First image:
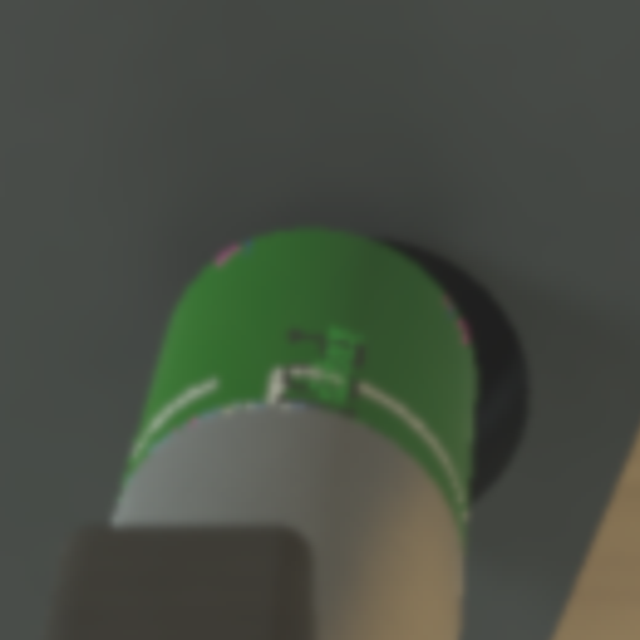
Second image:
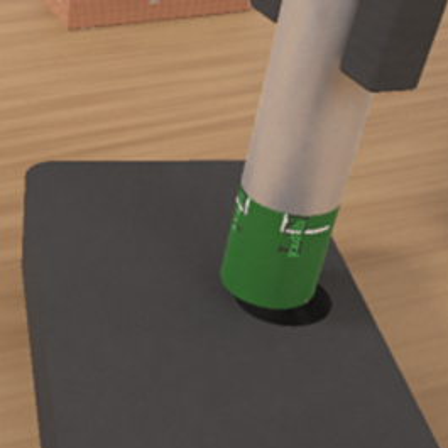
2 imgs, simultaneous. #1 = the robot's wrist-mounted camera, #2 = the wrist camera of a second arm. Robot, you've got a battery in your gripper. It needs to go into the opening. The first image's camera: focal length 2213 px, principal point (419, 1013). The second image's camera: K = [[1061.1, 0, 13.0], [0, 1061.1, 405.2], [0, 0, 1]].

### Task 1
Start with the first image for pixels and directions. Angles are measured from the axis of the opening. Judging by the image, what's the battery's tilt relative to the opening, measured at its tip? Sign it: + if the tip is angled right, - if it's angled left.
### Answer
-1.8°

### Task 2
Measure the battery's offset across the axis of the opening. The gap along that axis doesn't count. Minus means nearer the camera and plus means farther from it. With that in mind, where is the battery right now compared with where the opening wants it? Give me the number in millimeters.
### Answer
-1.5 mm

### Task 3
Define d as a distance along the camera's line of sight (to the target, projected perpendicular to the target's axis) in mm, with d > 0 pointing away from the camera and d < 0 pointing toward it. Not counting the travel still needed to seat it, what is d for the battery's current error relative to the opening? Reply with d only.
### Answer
-1.5

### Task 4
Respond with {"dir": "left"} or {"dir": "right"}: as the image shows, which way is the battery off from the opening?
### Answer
{"dir": "left"}

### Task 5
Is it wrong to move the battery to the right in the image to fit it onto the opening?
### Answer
No

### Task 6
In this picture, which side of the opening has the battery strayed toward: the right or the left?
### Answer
It has strayed toward the left.
